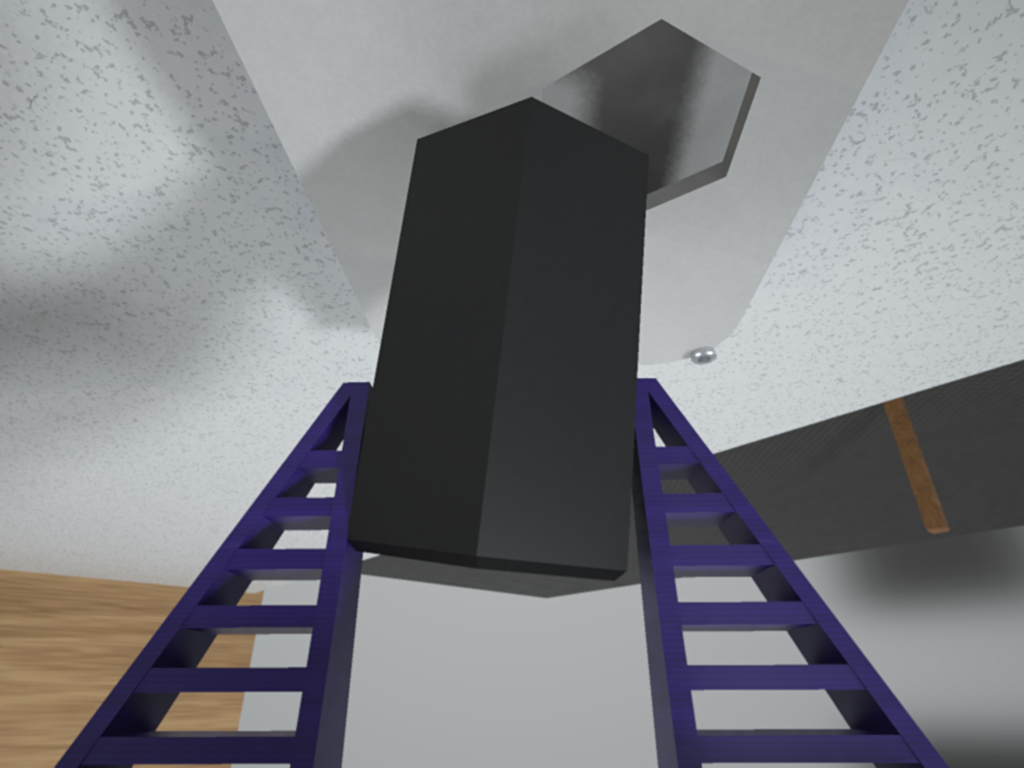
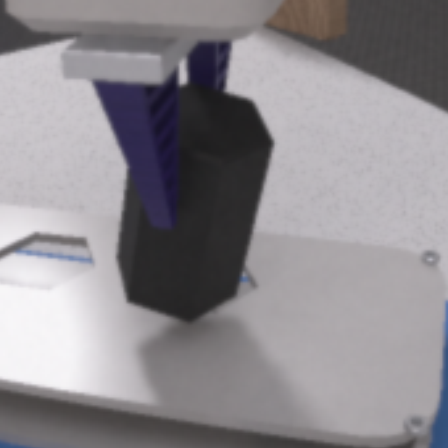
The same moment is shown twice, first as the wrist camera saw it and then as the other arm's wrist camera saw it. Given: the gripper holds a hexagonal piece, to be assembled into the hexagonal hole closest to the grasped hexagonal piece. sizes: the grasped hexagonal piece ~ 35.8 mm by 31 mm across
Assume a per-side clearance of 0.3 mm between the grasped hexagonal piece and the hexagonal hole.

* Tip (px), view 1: [532, 180]
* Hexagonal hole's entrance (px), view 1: [641, 136]
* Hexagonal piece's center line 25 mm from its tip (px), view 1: [514, 338]
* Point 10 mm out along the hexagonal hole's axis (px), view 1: [648, 181]
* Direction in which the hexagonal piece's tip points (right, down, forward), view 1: [0.11, -0.96, 0.27]
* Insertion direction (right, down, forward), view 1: [0.00, -0.88, 0.47]
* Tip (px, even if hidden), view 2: [175, 279]
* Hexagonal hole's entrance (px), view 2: [199, 279]
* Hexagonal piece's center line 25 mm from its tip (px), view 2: [187, 211]
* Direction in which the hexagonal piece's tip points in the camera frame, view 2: [-0.10, 0.75, 0.66]
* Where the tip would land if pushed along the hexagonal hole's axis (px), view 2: [176, 311]
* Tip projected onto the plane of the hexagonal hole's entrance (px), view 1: [531, 129]

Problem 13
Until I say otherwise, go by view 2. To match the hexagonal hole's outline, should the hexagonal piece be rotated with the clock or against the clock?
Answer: against

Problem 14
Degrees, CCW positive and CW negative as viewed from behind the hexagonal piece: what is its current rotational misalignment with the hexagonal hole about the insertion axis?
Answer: -2°

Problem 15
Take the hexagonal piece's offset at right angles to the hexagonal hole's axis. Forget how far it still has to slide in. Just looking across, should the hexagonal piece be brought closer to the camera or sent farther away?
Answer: farther away

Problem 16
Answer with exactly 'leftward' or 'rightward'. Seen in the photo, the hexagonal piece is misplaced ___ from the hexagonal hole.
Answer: leftward

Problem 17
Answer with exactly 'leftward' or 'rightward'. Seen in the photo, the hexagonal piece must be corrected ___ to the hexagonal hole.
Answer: rightward

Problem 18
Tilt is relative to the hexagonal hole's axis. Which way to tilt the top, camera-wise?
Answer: Away from the camera.

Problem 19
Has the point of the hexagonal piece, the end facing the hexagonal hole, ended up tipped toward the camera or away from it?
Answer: Away from it
